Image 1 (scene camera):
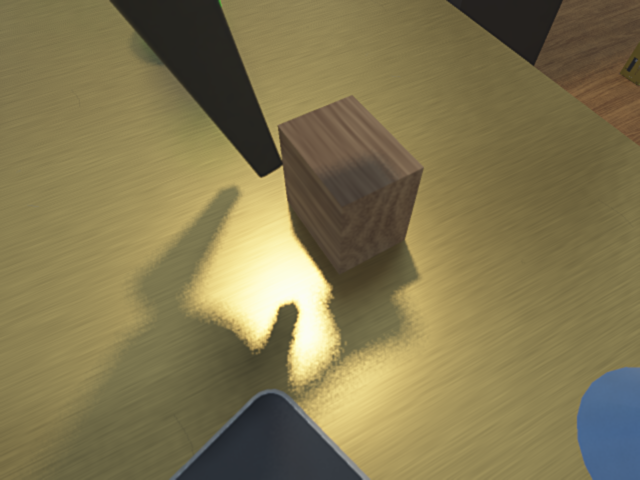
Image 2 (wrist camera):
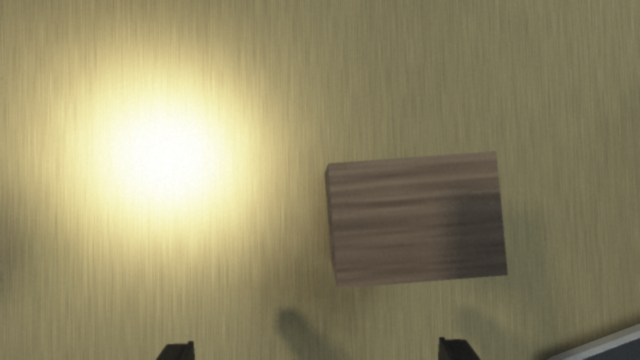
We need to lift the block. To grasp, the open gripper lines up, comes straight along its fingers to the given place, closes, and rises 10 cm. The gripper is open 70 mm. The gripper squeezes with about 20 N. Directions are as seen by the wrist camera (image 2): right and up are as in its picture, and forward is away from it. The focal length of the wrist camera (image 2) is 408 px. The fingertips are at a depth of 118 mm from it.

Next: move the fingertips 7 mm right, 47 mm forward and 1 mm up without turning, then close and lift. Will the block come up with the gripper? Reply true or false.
false
